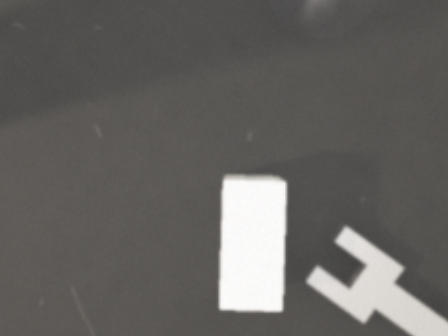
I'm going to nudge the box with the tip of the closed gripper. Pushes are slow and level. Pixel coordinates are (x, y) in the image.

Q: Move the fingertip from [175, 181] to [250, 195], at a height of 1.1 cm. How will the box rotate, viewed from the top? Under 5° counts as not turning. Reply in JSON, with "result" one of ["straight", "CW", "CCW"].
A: {"result": "CW"}
